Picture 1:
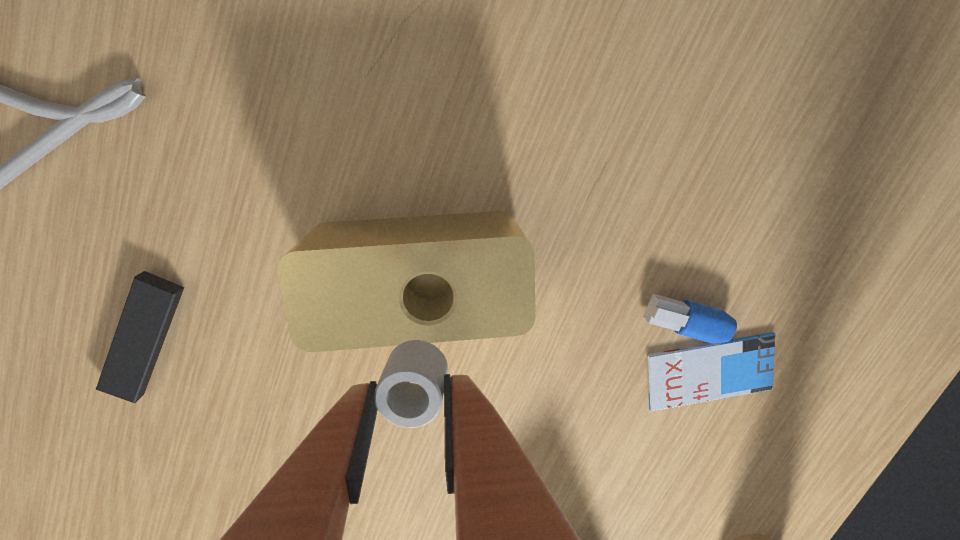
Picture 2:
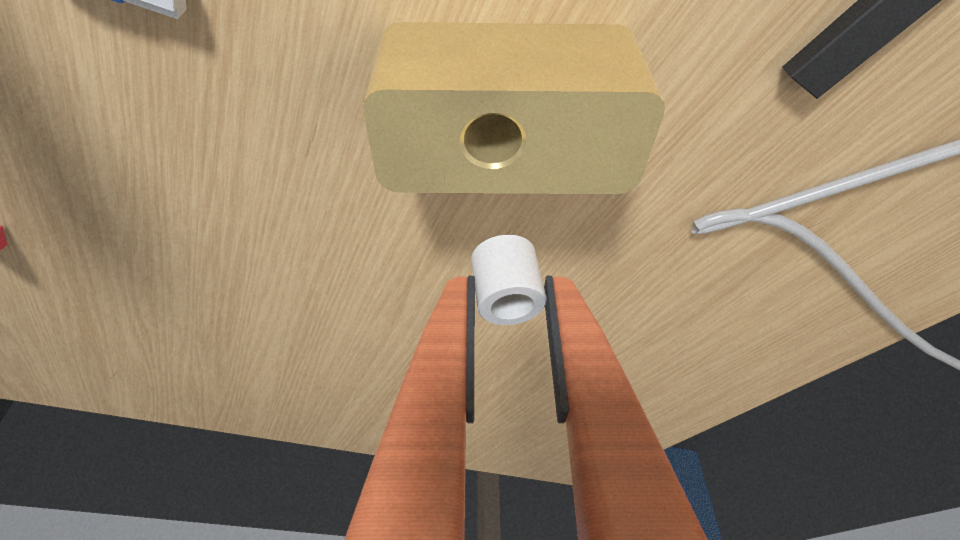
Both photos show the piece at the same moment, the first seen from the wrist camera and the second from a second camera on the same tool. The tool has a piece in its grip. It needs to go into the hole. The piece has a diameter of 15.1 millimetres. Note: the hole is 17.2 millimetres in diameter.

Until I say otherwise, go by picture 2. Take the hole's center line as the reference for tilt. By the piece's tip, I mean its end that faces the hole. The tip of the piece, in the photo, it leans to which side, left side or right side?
left
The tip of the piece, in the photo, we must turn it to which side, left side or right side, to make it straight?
right
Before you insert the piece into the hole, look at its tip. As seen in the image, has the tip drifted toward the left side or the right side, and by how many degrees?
The left side, 6 degrees
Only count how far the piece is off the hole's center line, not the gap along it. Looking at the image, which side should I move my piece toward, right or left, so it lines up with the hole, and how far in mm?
Left, 1.6 mm
